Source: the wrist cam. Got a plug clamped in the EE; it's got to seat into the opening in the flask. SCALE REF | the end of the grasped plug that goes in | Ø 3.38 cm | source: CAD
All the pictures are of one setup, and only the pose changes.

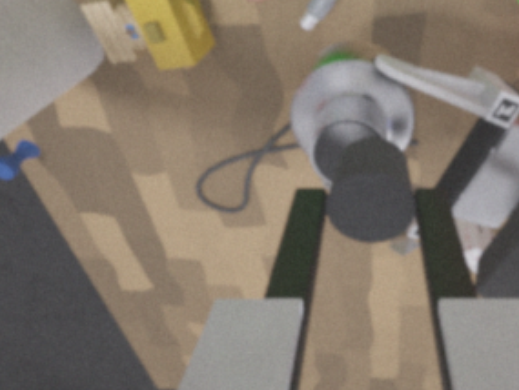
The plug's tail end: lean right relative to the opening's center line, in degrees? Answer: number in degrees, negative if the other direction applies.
-2

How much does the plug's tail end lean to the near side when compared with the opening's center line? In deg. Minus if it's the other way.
-4

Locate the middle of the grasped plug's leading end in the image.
(373, 167)

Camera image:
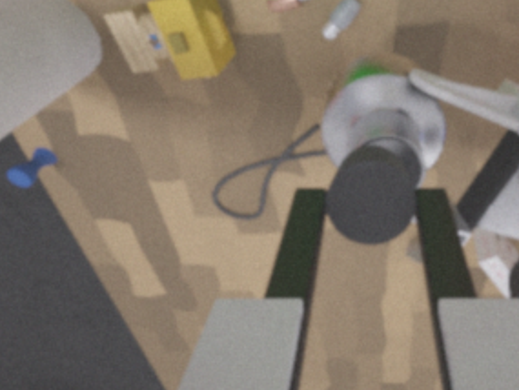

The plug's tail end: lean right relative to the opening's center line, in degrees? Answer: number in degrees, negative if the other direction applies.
-1

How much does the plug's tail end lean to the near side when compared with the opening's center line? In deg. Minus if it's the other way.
12

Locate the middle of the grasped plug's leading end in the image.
(371, 178)

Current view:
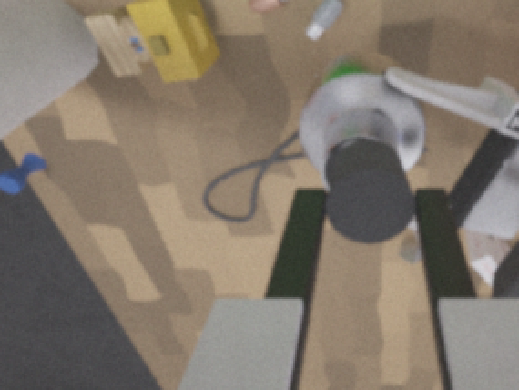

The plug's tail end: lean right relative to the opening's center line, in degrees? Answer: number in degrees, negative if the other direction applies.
2

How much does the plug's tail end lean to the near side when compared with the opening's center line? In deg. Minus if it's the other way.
0

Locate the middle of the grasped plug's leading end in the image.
(368, 170)

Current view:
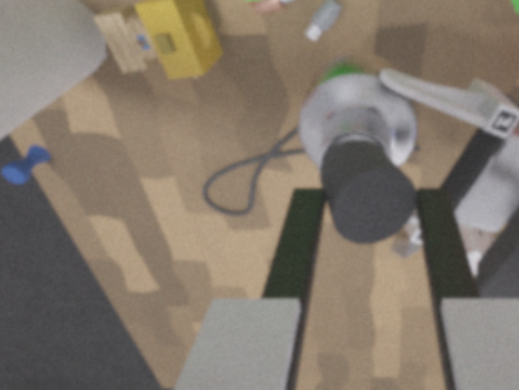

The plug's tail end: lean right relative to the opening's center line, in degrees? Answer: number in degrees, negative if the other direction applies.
19

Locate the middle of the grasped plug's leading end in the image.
(353, 170)

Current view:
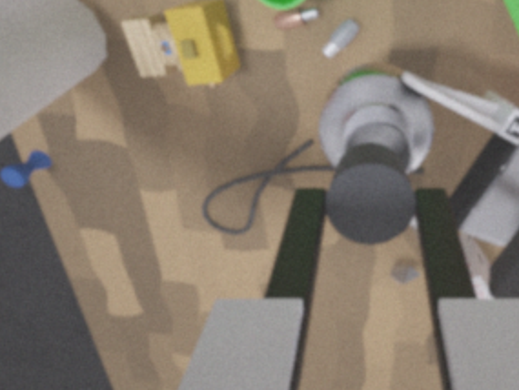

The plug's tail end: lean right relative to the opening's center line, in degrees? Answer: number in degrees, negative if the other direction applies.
0

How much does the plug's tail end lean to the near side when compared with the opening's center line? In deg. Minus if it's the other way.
0

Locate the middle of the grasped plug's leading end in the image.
(370, 175)

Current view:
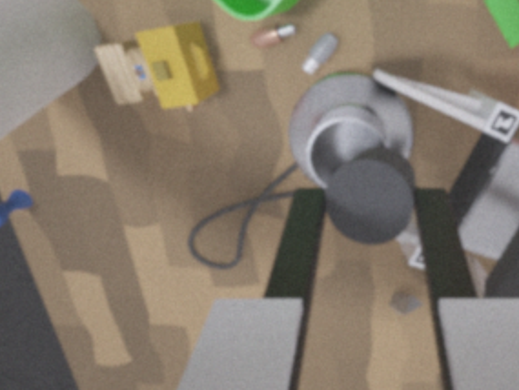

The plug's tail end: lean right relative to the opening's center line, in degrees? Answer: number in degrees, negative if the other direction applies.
-11

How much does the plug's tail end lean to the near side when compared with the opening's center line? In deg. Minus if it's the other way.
0

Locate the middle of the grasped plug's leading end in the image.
(381, 180)

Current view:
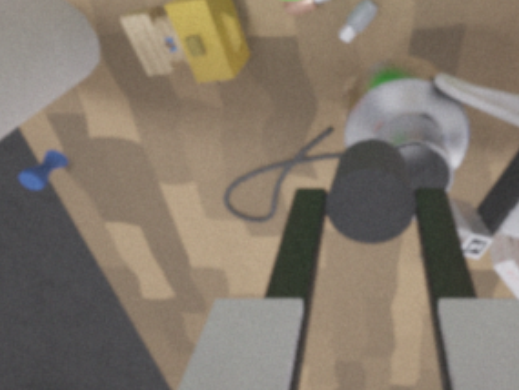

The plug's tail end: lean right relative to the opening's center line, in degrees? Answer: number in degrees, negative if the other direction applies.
-1

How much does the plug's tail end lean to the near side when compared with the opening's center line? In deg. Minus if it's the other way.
0

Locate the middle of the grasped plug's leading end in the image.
(372, 170)

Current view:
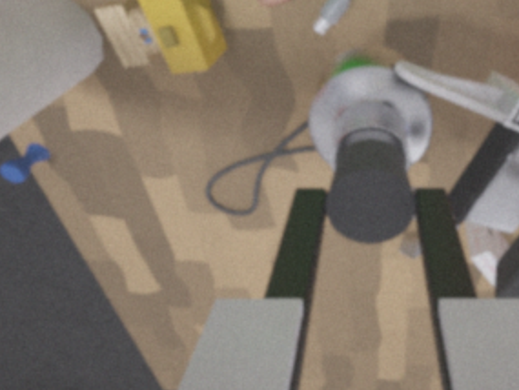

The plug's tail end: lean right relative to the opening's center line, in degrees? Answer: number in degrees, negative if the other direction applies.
0

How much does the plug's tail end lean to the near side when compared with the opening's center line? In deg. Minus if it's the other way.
0

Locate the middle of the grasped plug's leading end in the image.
(370, 170)
